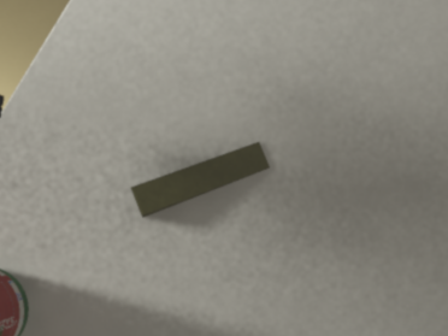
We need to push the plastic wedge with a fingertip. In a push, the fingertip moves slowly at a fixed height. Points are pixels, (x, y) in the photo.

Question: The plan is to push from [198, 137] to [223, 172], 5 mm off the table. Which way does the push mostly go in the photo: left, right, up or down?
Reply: down

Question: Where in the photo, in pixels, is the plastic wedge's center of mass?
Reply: [184, 185]

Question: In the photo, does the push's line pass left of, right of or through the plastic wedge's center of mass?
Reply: Right of it

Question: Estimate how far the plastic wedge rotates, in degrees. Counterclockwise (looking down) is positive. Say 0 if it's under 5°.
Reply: -22
